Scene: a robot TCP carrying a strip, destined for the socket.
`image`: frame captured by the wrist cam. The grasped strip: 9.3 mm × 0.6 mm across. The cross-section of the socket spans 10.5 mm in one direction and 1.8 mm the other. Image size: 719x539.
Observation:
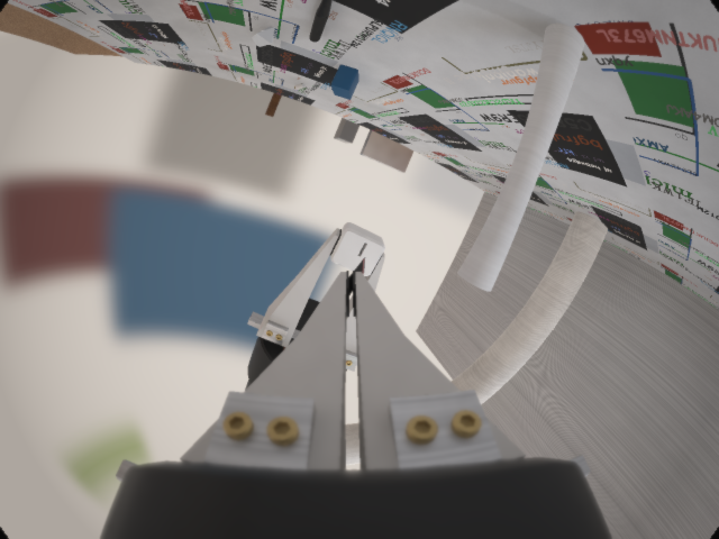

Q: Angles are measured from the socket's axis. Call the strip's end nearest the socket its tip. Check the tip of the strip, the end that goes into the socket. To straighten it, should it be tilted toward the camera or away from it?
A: Toward the camera
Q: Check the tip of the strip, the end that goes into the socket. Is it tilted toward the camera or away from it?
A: Away from it
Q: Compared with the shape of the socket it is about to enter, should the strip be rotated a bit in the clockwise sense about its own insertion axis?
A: Yes
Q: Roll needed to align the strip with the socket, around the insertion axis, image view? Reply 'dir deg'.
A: cw 25
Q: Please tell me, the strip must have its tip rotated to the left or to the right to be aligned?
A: To the left.
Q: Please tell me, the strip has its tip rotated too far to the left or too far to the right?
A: Too far to the right.
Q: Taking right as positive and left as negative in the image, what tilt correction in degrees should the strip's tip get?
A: -9°
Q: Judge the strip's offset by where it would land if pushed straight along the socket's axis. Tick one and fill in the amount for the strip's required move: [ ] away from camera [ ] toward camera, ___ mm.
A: Toward camera, 2.2 mm
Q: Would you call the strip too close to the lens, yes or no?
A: No
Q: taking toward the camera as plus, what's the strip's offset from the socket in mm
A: -2.2 mm
